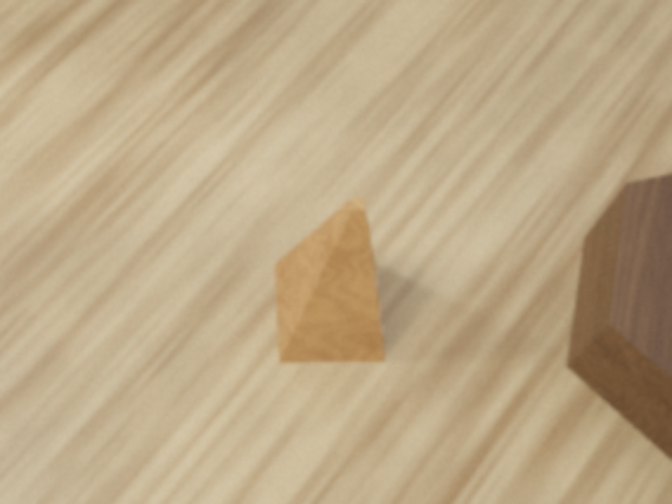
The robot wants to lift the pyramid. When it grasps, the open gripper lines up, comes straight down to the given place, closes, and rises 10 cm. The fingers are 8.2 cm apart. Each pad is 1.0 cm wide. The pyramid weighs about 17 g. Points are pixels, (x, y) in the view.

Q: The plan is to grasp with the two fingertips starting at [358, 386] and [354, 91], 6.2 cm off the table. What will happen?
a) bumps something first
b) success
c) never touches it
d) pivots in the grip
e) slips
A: b
